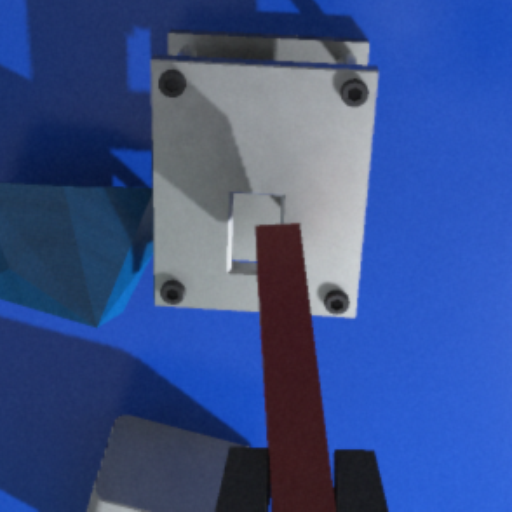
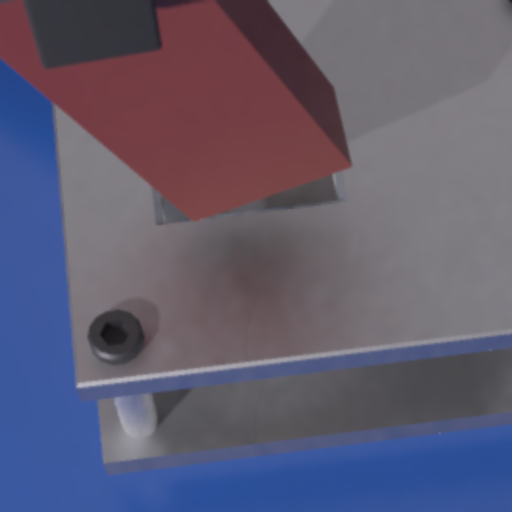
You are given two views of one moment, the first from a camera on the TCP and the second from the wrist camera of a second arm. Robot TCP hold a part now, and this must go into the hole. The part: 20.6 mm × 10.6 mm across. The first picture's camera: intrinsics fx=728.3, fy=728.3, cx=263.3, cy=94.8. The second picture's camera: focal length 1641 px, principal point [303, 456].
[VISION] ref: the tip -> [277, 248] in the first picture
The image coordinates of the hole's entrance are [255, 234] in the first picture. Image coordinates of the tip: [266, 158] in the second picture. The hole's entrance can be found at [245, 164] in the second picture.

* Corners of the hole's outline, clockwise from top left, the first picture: [232, 194], [281, 197], [277, 273], [230, 270]
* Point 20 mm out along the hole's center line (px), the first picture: [250, 278]
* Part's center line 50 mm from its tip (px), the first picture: [296, 454]
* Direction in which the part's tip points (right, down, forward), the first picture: [-0.06, -0.62, 0.78]
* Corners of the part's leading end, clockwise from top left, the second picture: [192, 153], [329, 103], [344, 164], [204, 213]
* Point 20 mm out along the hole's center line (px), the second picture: [236, 73]
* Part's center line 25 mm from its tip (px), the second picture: [185, 73]
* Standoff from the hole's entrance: 10.3 mm
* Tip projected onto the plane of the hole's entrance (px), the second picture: [270, 202]
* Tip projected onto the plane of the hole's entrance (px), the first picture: [278, 227]
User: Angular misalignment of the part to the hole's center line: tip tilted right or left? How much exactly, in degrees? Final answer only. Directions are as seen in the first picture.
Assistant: Left, 7°
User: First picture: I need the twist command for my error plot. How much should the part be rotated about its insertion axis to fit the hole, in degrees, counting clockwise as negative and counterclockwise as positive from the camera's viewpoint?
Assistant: -3°
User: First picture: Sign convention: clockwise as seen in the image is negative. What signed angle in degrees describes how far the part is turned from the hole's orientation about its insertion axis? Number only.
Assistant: 3
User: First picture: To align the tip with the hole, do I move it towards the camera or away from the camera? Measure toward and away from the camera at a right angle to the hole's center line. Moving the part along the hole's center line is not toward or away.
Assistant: Away
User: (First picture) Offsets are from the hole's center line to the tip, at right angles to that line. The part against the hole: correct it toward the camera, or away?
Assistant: away
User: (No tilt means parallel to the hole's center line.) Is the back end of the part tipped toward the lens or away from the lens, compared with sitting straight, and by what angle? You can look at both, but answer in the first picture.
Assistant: Away from the lens, 19°
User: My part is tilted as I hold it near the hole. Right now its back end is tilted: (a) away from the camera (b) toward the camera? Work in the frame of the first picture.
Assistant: a
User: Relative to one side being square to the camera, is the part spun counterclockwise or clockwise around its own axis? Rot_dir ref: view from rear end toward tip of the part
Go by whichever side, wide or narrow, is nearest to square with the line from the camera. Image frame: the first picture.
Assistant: Clockwise
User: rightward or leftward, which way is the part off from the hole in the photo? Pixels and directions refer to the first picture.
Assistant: rightward
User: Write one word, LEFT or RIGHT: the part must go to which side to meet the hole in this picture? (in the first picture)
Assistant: LEFT
